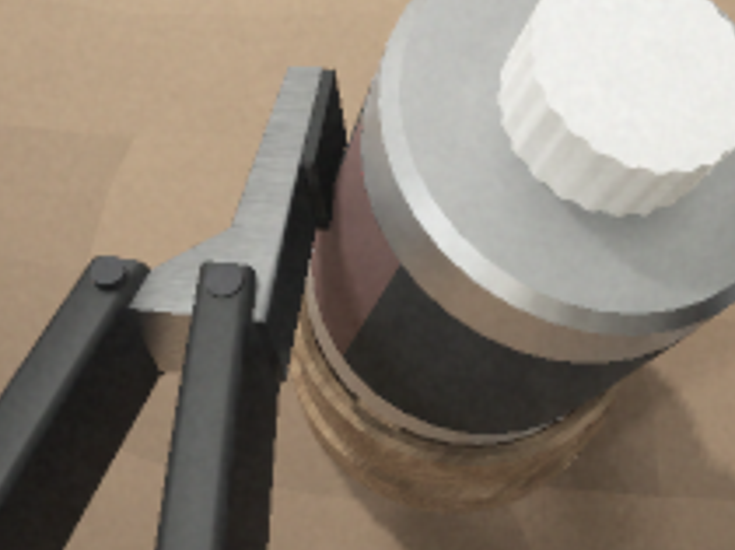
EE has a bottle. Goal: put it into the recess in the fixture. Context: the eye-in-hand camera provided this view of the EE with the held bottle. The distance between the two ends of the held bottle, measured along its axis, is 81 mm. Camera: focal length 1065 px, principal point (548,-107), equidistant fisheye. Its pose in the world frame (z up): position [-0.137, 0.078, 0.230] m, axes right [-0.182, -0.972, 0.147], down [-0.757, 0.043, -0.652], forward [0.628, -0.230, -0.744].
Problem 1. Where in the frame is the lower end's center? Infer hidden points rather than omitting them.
(462,291)
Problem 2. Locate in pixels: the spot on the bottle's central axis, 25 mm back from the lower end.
(503,241)
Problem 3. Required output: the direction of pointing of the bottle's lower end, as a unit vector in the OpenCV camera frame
[-0.32, 0.63, 0.71]
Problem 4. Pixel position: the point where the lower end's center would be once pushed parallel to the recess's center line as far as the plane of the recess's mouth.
(459,304)
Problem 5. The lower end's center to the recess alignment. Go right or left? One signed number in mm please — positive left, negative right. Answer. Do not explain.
-0.9
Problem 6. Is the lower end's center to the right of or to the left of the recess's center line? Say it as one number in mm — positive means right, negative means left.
-0.9
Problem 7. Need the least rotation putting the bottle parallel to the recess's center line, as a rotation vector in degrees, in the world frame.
[-10, 2, 0]
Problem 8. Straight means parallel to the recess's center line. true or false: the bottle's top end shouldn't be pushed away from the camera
true
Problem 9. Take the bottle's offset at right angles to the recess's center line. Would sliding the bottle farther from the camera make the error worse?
No
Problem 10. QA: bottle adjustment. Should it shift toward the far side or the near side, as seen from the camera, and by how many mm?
Far side, 3.2 mm
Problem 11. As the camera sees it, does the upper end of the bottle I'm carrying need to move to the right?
No
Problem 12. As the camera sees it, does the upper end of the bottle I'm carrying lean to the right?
Yes
